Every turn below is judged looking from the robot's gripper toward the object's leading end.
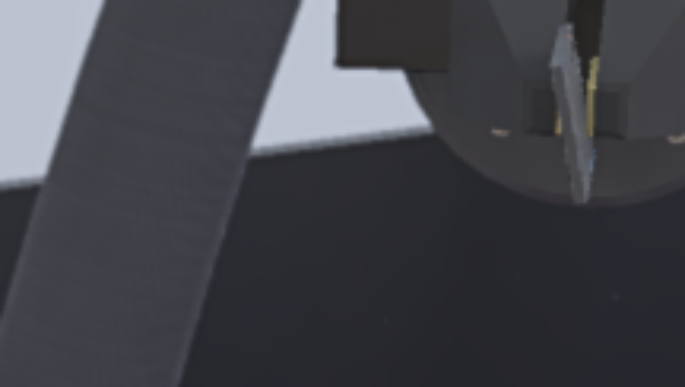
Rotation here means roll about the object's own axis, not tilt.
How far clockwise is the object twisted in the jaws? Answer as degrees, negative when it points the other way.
12

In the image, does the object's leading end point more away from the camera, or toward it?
Toward
